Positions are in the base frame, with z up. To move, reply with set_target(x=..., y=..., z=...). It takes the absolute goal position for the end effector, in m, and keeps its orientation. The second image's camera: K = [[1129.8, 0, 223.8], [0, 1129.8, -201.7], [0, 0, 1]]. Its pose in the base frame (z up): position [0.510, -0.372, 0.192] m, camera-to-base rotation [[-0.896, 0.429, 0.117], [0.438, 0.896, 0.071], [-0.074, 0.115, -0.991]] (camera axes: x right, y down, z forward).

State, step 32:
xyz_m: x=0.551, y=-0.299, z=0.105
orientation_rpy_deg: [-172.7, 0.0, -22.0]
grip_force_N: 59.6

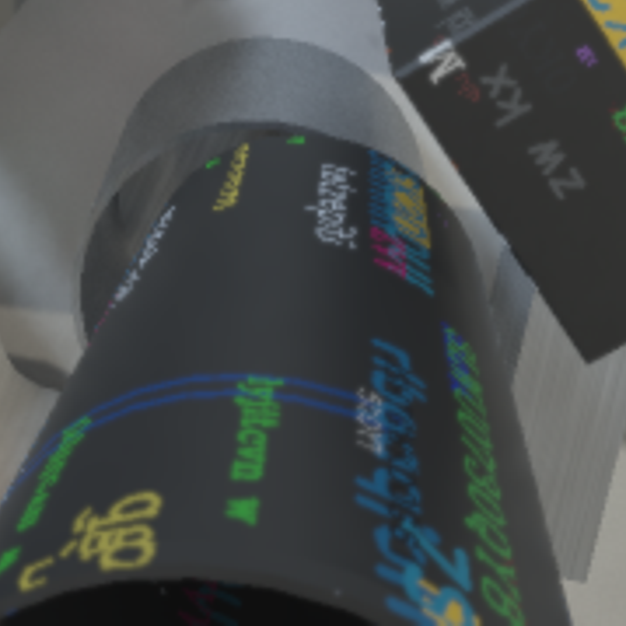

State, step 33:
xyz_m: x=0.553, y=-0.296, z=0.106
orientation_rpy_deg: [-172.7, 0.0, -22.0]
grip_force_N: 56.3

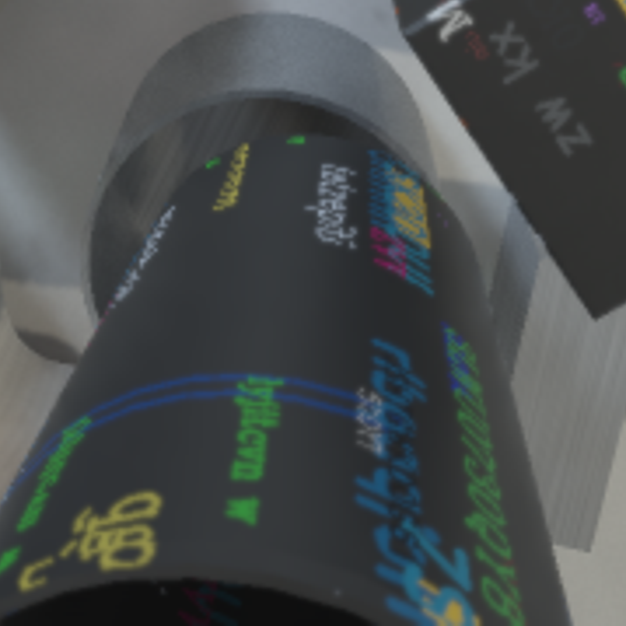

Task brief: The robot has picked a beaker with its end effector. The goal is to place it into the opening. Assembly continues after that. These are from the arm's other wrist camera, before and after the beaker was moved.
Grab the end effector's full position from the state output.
x=0.553, y=-0.296, z=0.106
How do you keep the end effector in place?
set_target(x=0.553, y=-0.296, z=0.106)
